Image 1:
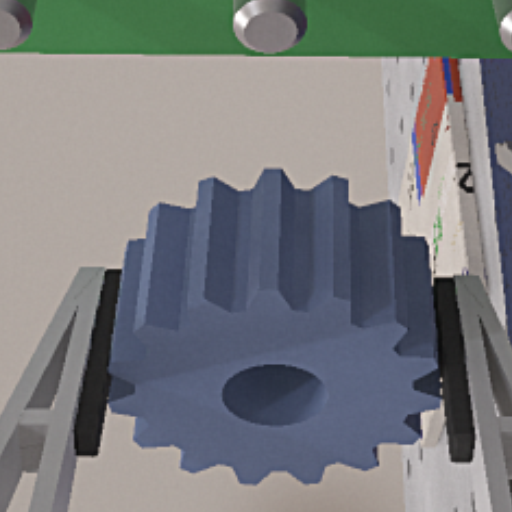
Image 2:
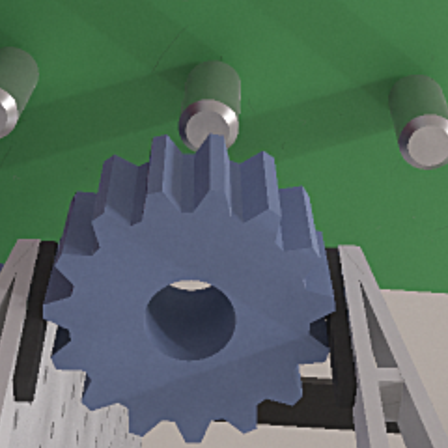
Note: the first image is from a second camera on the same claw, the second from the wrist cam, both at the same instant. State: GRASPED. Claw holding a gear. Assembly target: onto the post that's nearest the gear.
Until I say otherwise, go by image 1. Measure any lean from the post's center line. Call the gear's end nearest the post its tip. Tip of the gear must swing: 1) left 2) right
1
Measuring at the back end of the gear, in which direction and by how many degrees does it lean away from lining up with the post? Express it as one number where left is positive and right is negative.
+3°
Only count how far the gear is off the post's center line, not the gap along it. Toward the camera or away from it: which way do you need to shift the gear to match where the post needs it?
Toward
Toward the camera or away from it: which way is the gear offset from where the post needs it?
Away
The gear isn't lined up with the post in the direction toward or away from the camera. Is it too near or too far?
Too far
